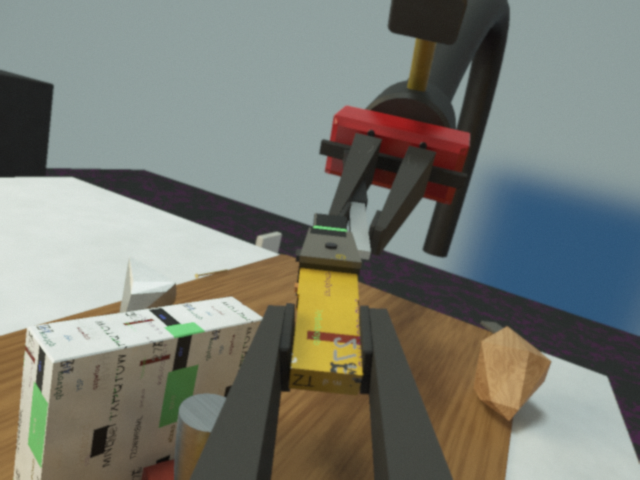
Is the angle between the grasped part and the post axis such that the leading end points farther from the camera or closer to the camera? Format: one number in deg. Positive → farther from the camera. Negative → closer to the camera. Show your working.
If it were straight, the grasped part would be seen about 28° from end-on
It's seen about 28° from end-on
Its tail end leans 28 - 28 = 0°
So: 0
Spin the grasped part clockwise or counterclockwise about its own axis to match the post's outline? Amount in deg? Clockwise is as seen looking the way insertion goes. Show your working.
Across its leading end, its midline runs from (313, 222) to (345, 226)
Matched to the post, that would run from (313, 221) to (345, 226)
So it's rolled about 2° counterclockwise
So: clockwise, 2 degrees
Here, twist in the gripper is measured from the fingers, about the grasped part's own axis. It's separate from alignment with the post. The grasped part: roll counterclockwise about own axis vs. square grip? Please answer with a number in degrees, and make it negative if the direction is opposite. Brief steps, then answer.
Across its leading end, its midline runs from (313, 222) to (345, 226)
Square in the fingers, that would run from (313, 223) to (345, 224)
So it's rolled about 6° clockwise
So: -6
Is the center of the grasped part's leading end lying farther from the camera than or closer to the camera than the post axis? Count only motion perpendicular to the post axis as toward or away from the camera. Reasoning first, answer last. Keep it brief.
Leading end at (329, 224), post at (360, 254)
Gap along the axis ≈ 6.9 mm
Pushed straight on, it lands at (329, 216)
Its miss has a component of 39.1 px closer to the camera
Scale that way ≈ 2.1 px/mm
Offset = 39.1 / 2.1 = 18.6 mm
So: closer
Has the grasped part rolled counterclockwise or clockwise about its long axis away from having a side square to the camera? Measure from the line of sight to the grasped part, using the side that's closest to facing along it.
clockwise
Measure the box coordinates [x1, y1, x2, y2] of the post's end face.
[350, 248, 370, 259]
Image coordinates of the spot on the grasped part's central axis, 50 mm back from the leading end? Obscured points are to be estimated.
(327, 303)
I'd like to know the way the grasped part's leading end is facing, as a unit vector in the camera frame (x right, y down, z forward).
[0.03, -0.50, 0.86]
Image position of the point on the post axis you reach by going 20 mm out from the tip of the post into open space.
(362, 281)
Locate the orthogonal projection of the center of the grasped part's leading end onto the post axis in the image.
(361, 263)
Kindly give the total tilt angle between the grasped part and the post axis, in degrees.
0 degrees
